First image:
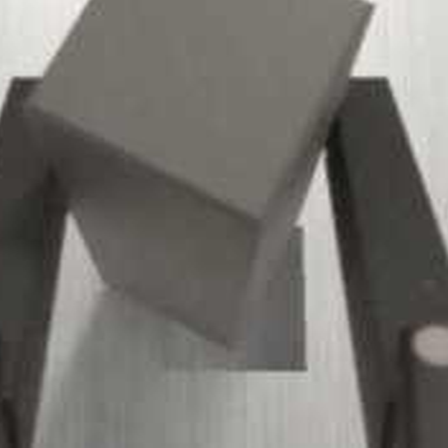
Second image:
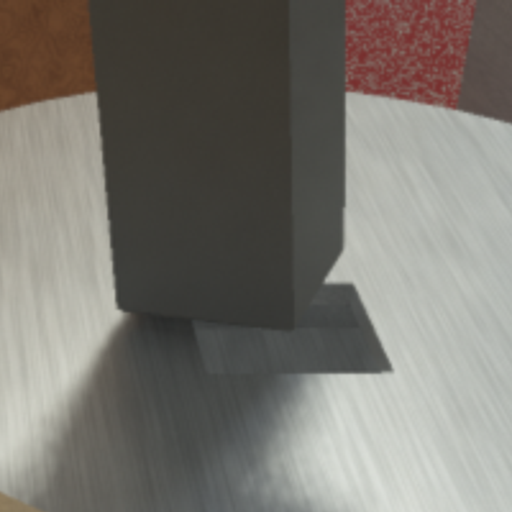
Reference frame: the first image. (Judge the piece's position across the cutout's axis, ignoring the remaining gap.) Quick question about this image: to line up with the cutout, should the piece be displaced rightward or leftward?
It should be displaced rightward.

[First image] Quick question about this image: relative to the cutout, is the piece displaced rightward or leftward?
It's displaced leftward.

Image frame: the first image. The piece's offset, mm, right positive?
-6 mm

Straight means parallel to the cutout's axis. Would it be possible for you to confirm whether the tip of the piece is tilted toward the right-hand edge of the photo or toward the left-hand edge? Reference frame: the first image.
It is tilted toward the right-hand edge.

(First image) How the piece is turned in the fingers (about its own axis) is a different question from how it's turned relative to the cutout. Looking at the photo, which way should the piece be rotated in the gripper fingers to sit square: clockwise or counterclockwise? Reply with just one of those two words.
counterclockwise

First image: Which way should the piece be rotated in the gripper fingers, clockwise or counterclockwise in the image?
Counterclockwise

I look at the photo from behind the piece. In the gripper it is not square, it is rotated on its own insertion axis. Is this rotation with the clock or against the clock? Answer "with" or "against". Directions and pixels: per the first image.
with

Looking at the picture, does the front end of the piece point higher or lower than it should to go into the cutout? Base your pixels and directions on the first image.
lower

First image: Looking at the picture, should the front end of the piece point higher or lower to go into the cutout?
higher

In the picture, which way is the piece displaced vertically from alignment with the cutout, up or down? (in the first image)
Up

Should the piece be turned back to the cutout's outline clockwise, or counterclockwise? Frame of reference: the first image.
counterclockwise

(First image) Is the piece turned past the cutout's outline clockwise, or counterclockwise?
clockwise

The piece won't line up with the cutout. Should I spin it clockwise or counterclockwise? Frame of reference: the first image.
Spin it 28° counterclockwise.
